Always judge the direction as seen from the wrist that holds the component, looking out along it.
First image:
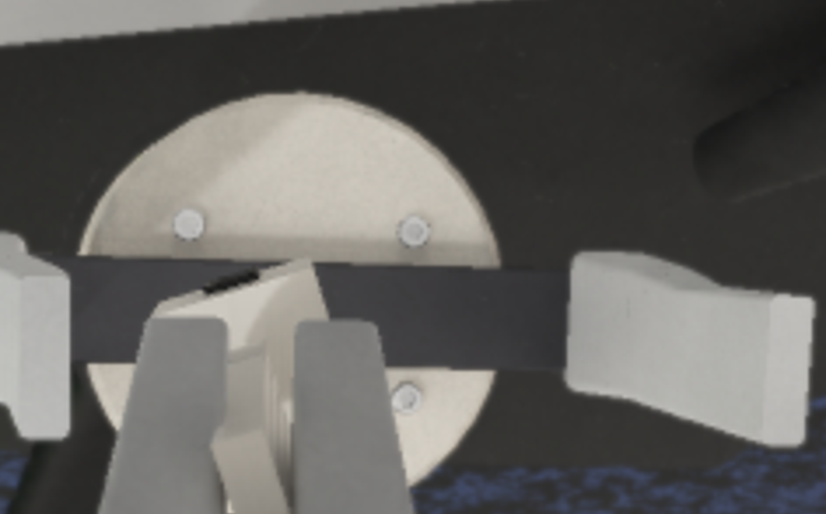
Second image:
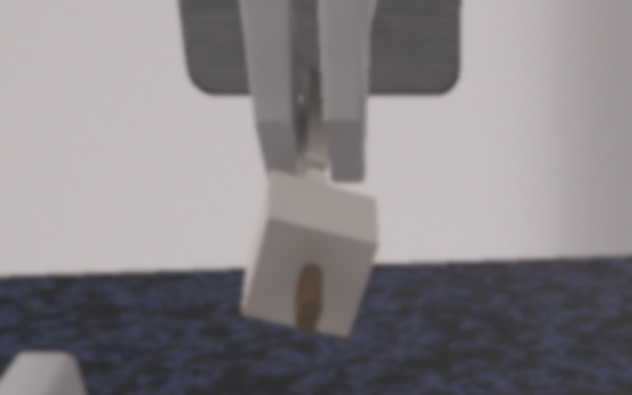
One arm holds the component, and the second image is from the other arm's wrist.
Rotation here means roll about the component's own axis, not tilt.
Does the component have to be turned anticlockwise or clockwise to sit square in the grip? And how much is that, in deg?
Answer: 19 deg clockwise

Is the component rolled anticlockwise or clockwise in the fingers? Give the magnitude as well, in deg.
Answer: 19 deg anticlockwise

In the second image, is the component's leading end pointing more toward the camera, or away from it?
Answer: Toward
